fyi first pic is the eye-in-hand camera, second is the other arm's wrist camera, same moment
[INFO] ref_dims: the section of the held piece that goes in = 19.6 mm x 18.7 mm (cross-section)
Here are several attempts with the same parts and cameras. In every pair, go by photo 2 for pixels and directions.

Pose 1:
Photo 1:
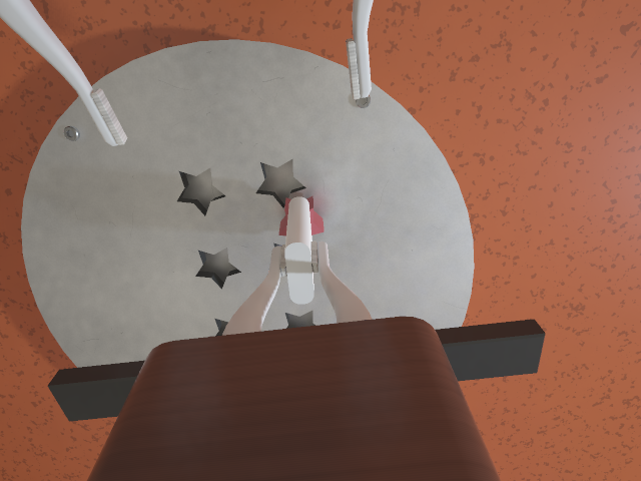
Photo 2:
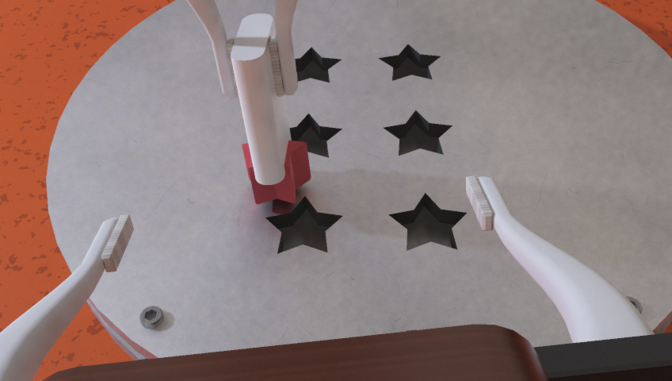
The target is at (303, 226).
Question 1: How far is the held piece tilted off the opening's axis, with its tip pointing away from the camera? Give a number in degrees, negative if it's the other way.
-7
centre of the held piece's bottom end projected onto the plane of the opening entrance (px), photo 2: (279, 190)

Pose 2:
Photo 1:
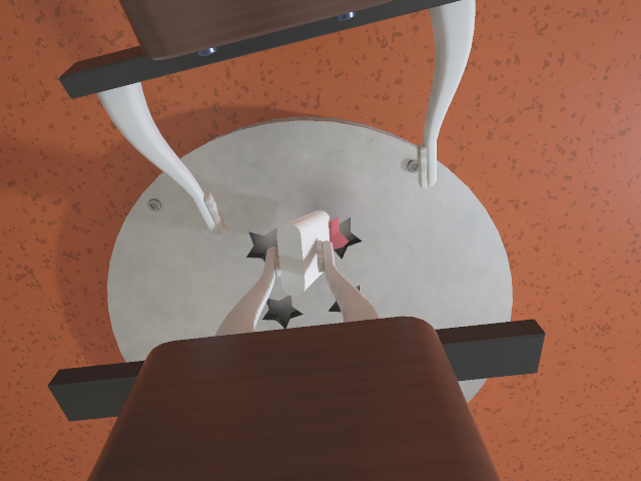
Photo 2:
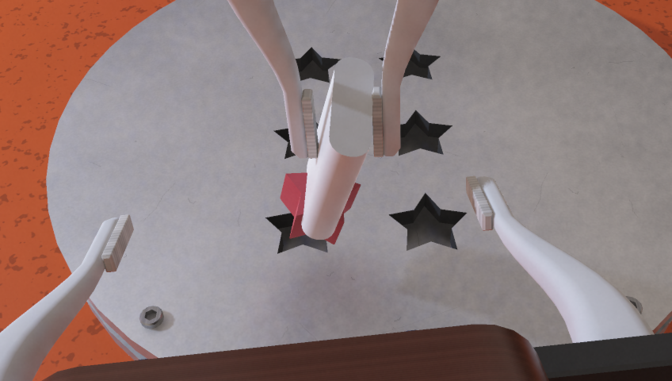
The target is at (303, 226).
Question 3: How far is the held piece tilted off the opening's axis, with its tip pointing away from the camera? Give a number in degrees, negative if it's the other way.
+16
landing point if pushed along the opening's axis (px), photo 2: (317, 248)

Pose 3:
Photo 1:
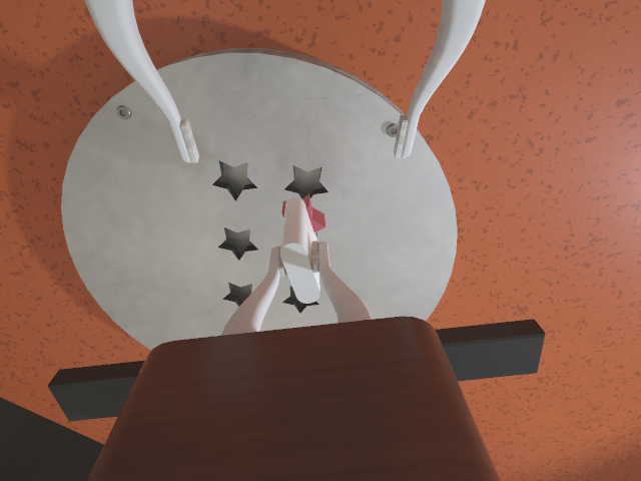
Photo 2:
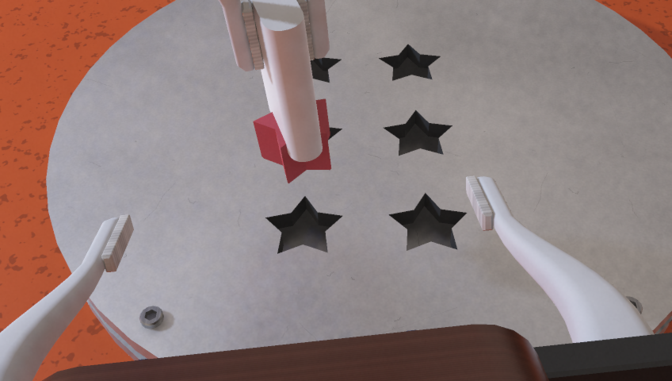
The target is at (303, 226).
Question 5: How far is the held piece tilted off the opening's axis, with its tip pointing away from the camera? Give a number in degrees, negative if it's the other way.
+4
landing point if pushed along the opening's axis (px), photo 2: (307, 221)

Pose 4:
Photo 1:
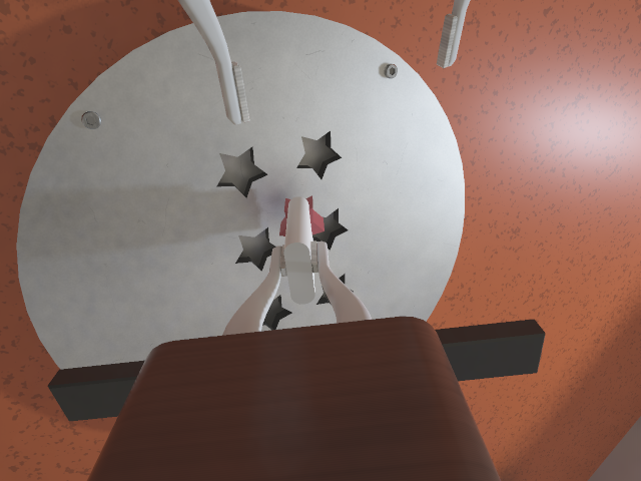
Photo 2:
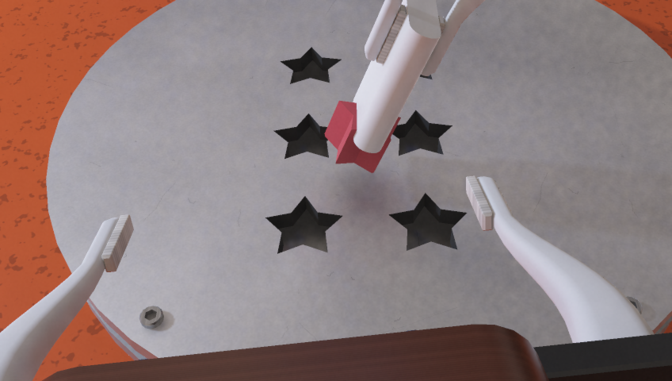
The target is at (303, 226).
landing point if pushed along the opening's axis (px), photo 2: (354, 172)
